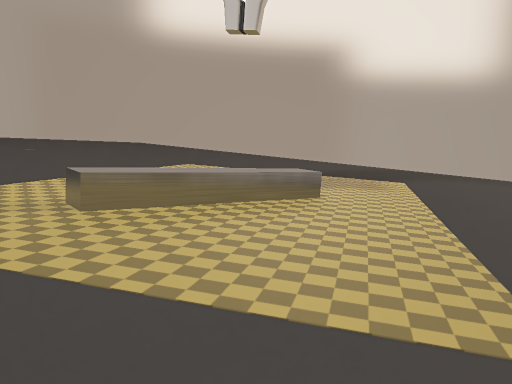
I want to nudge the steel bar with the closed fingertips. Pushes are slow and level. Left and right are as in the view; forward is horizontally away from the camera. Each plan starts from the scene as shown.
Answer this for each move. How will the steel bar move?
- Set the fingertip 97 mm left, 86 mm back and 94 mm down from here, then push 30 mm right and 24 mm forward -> It slides along with almost no turn.
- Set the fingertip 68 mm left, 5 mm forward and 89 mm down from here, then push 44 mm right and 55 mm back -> It slides, and turns counterclockwise by about 25° (seen from above).
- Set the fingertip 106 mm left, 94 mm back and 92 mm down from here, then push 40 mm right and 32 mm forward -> It slides along with almost no turn.
